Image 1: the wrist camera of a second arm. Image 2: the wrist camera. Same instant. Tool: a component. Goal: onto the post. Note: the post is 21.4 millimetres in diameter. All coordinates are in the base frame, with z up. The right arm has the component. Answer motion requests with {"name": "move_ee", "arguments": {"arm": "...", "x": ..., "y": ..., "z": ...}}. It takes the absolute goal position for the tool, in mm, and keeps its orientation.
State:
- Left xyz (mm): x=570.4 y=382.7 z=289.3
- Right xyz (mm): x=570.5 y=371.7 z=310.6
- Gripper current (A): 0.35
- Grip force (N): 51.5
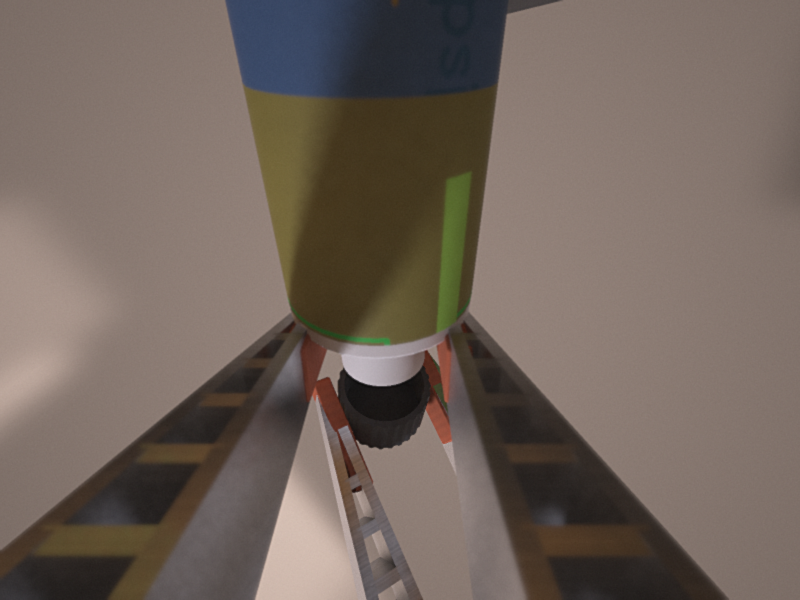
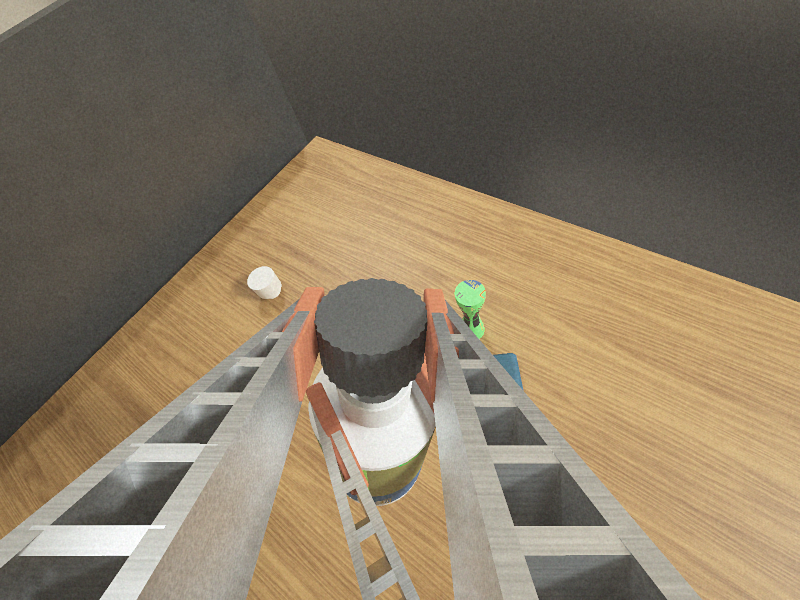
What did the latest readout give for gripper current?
0.35 A
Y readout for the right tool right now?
371.7 mm
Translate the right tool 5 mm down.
{"name": "move_ee", "arguments": {"arm": "right", "x": 570.5, "y": 371.7, "z": 305.6}}
